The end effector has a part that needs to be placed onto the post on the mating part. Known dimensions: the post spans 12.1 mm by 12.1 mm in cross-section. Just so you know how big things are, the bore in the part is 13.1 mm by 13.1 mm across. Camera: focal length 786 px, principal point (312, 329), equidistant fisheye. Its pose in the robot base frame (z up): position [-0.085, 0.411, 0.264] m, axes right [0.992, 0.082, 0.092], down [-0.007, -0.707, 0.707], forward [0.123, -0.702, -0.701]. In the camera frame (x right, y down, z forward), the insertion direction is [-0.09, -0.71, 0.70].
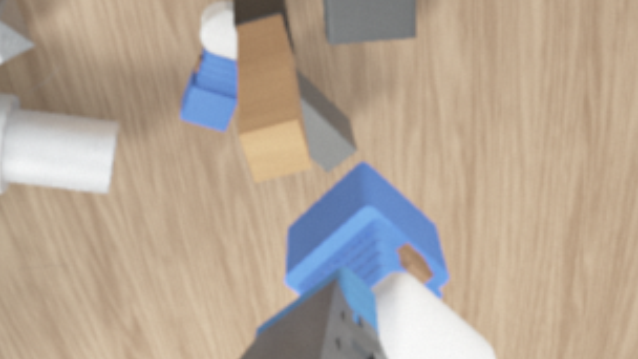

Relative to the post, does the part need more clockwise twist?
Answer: Yes.
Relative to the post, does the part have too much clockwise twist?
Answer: No.
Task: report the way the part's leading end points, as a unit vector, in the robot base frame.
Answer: [0.10, -0.12, -0.99]
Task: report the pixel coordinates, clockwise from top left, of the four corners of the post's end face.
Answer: (238, 135), (297, 119), (311, 168), (255, 182)
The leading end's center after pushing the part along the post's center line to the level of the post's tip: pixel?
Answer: (338, 126)
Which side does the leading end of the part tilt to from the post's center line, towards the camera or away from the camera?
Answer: Away
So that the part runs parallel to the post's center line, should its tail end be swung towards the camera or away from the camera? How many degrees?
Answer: 8 degrees away
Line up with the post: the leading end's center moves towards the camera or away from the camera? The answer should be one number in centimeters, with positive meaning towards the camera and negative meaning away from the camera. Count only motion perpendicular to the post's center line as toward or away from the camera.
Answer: -0.4
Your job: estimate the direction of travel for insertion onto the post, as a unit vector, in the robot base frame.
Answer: [0.00, 0.00, -1.00]
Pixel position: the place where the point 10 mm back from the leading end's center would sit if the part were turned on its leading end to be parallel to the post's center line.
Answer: (371, 267)
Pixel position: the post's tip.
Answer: (275, 151)
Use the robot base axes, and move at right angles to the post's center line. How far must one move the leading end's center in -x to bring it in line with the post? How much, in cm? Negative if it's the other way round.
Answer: 1.2
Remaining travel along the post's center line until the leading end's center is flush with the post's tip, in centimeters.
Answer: 3.4 cm
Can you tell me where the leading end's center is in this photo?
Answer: (362, 228)
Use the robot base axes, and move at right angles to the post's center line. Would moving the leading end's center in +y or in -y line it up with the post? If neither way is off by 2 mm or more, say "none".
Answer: -y
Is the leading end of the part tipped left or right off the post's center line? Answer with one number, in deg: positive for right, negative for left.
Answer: 4
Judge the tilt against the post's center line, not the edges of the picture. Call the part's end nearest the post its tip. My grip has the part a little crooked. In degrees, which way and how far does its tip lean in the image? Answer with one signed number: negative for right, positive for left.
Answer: -4°
